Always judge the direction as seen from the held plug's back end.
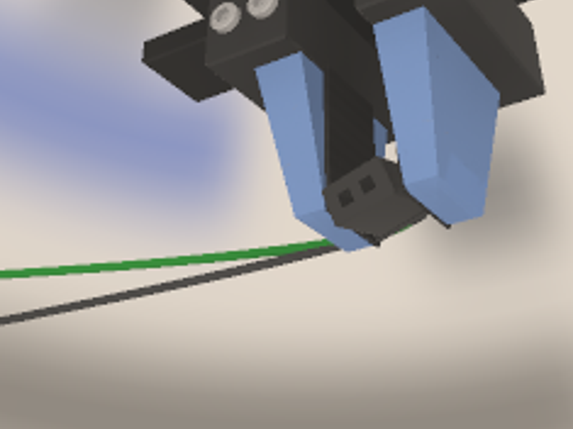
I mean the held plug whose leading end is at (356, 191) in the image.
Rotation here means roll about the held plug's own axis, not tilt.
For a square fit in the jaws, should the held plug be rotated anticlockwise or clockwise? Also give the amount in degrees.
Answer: anticlockwise, 14°
